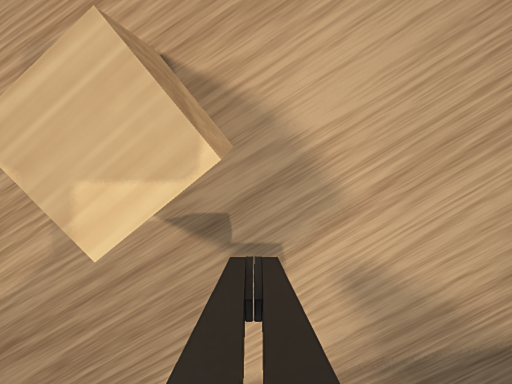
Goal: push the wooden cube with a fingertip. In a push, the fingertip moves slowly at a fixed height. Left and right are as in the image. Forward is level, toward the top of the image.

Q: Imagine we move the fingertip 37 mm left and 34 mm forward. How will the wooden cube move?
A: It slides along with almost no turn.

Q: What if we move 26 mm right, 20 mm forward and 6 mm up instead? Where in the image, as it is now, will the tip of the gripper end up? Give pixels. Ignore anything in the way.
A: (340, 212)
